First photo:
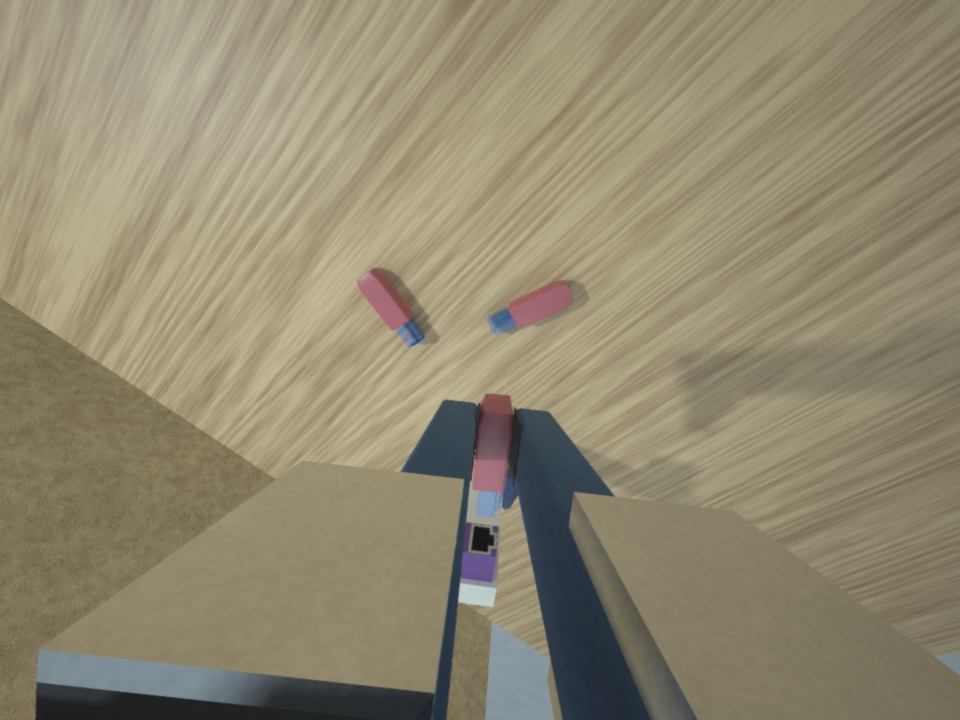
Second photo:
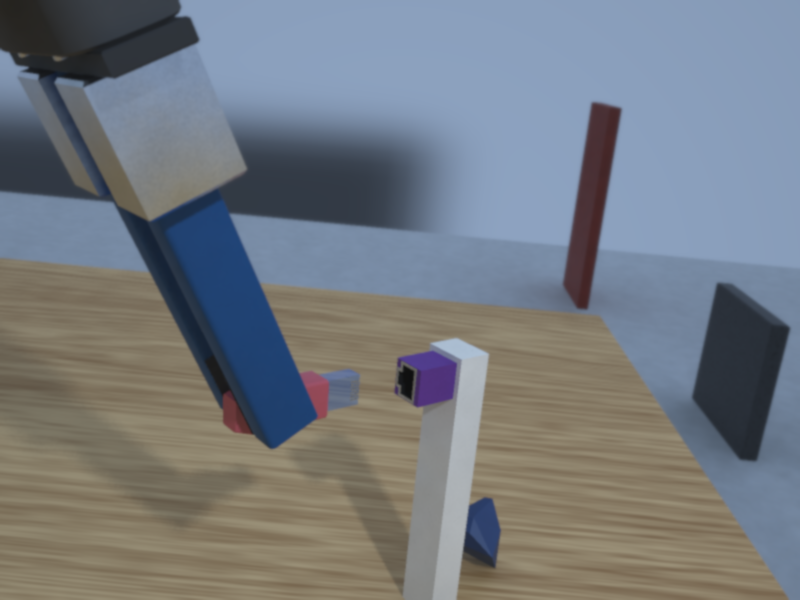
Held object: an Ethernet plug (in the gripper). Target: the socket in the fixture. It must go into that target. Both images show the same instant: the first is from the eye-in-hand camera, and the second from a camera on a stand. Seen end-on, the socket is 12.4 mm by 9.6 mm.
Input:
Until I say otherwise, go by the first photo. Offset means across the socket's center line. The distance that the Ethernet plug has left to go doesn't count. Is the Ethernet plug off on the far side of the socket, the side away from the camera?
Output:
No
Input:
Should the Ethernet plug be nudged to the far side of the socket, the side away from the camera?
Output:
Yes
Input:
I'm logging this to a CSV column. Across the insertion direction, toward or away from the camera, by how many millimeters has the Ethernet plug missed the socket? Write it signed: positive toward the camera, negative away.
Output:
3
